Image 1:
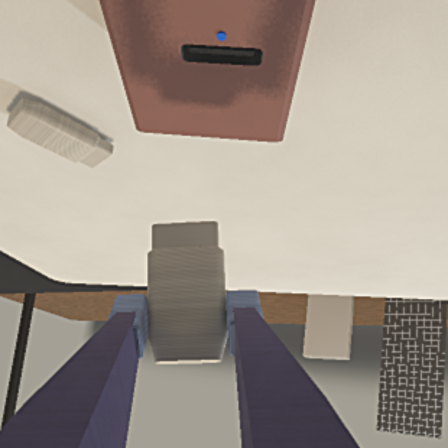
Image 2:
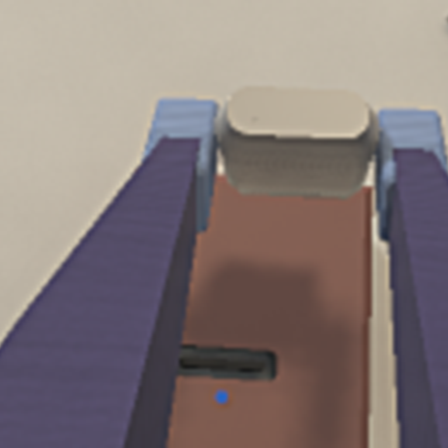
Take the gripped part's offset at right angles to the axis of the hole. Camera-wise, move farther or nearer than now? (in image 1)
Nearer
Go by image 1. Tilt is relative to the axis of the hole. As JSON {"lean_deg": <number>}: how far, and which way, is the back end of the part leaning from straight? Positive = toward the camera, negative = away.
{"lean_deg": 2}
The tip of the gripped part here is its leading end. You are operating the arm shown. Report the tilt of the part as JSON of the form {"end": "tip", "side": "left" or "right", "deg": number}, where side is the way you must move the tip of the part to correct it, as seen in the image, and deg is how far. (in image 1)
{"end": "tip", "side": "right", "deg": 8}
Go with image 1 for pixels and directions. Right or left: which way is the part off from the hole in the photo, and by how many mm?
Left, 3.3 mm
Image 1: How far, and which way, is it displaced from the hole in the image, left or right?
3.3 mm left
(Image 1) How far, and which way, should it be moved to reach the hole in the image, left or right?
3.3 mm right
